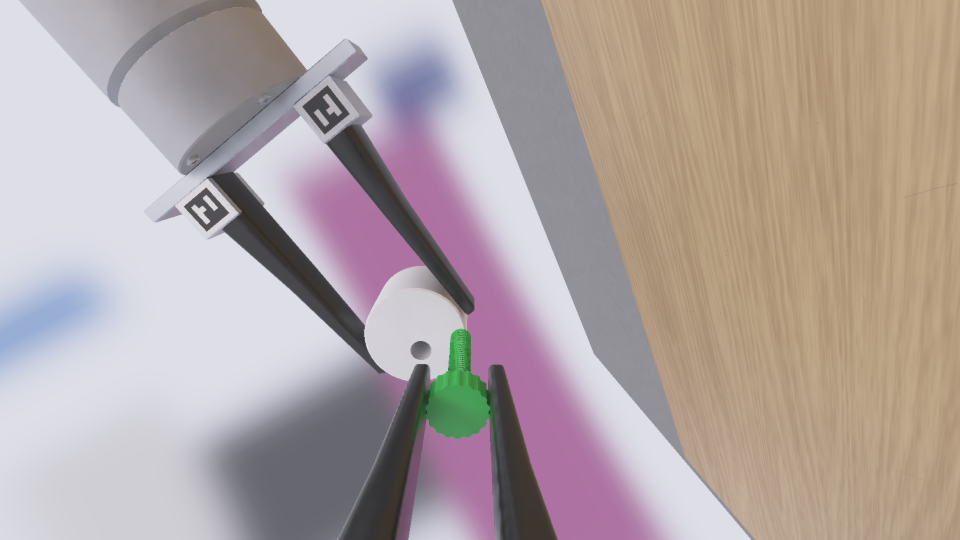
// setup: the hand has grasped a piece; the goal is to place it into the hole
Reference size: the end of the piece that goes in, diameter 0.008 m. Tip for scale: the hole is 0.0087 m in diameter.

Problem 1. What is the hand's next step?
Tilt the piece's back end 3.7 degrees closer to the camera, pivoting on its tip. Move the piece 14.8 mm left and 14.6 mm farther from the camera. Then push it straight in.
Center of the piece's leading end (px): [461, 337]
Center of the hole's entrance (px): [421, 350]
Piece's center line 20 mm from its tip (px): [459, 365]
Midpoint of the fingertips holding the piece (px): [459, 379]
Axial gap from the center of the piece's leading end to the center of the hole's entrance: 13.6 mm
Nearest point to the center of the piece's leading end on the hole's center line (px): [417, 366]
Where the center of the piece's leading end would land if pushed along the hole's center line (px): [461, 323]
